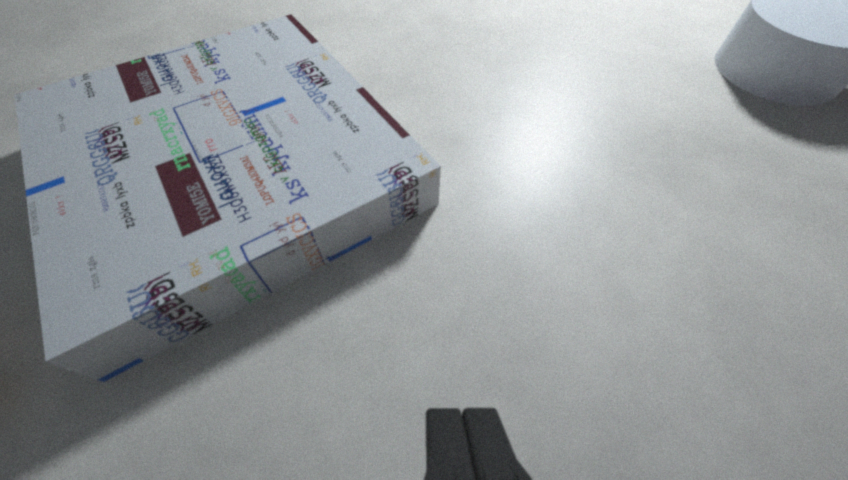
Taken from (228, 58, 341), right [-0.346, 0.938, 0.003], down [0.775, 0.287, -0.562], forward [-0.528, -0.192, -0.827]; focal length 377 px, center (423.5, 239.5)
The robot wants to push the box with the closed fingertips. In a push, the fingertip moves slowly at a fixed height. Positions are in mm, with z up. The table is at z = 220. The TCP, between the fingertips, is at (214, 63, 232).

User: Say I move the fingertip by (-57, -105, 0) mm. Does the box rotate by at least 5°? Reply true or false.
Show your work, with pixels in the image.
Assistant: The push goes from (461, 439) to (246, 179).
In the image, it goes mostly up.
The center of mass is at (223, 148).
The push's line passes through the center of mass.
Pushing up, through the center of mass, slides it with almost no turn.
Answer: false

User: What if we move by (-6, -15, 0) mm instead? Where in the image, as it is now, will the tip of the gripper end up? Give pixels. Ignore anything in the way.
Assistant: (415, 392)

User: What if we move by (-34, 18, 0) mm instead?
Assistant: (555, 340)

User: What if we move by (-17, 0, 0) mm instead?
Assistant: (478, 377)
